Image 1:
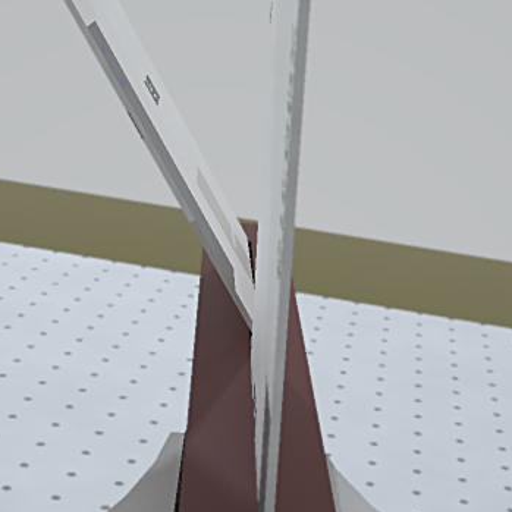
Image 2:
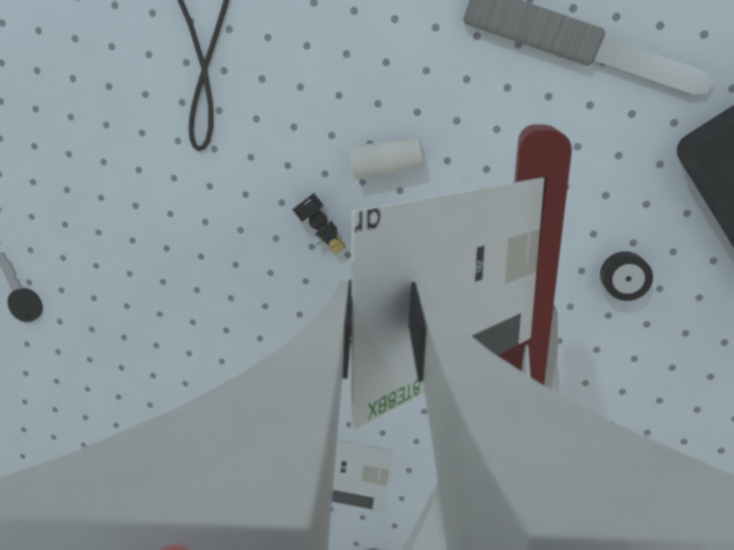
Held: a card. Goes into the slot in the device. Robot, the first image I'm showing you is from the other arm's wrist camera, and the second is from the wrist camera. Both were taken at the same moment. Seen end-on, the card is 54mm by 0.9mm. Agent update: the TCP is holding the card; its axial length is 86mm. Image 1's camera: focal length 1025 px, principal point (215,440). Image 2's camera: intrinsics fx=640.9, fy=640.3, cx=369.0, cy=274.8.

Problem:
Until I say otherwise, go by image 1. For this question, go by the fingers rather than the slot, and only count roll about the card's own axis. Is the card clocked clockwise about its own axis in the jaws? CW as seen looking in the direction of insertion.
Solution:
No
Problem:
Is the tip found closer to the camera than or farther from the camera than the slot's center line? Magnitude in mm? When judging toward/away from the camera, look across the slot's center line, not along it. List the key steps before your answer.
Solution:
Image 1: tip at (250,281), slot at (250,283)
Image 2: tip at (536,260), slot at (535,260)
Let g be the gap along the axis, d the offset away from image 1's camera, and s the offset to the right in image 1
s ≈ 0.0 mm
In image 1 it looks 0.4 mm out along the axis: 0.96 g + 0.29 d = 0.4
In image 2 it looks 0.1 mm out along the axis: 0.24 g - 0.93 d + 0.27 s = 0.1
Solving: g = 0.4 mm, d = 0.0 mm
Final answer: 0.0 mm
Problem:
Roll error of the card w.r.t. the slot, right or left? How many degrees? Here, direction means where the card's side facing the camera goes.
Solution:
Right, 1°
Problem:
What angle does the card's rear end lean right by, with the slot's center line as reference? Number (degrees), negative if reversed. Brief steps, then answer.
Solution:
Tip at (250,281)
30 mm back along its center line: (161,120)
If it were straight, that would be at (260,95)
The difference has a component of 98.2 px left
At about 6.38 px/mm, that's 98.2 / 6.38 = 15.4 mm
Its rear end leans asin(15.4 / 30) = 31° that way, so its tip points right
Final answer: -31
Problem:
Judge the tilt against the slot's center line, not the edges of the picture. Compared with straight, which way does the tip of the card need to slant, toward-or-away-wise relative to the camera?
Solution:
Toward the camera
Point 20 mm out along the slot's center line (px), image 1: (257,163)
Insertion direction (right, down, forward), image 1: [-0.04, 0.90, 0.44]
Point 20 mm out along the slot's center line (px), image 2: (538,276)
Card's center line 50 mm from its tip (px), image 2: (444,293)
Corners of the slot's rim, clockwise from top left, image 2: (542,180), (546,180), (529,334), (525,334)
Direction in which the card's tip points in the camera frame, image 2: [0.68, -0.19, 0.71]
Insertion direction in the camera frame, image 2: [0.21, -0.26, 0.94]
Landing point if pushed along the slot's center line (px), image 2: (535,260)
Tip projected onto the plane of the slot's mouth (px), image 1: (250,283)
